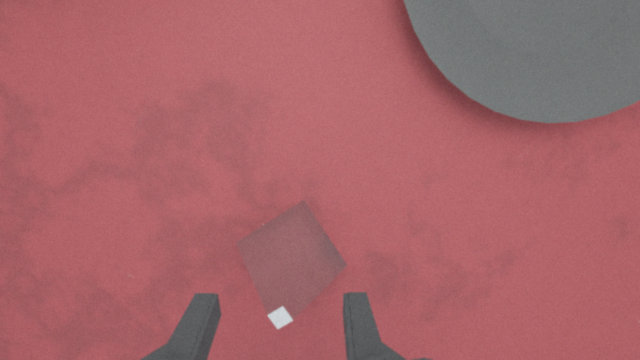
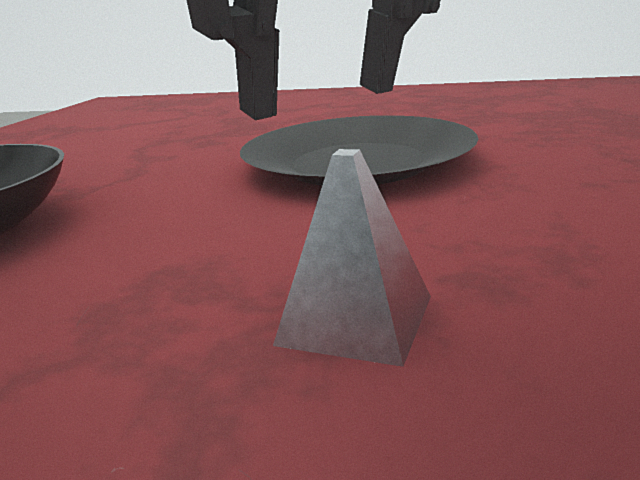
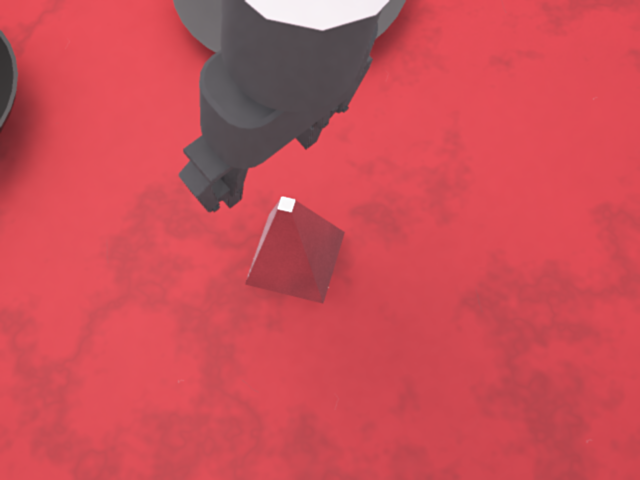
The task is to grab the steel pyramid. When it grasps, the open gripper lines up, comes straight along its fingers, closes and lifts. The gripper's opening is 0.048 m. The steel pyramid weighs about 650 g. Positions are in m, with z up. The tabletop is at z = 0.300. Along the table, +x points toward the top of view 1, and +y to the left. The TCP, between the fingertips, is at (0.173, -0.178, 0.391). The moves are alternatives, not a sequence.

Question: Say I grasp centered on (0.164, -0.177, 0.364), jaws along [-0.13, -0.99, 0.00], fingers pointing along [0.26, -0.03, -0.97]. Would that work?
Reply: No

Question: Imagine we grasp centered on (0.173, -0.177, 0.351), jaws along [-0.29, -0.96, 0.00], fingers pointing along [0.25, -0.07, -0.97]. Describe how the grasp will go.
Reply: It slips out as the fingers close.

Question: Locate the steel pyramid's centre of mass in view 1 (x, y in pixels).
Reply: (289, 267)

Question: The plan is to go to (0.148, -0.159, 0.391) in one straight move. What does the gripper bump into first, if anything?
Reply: Nothing
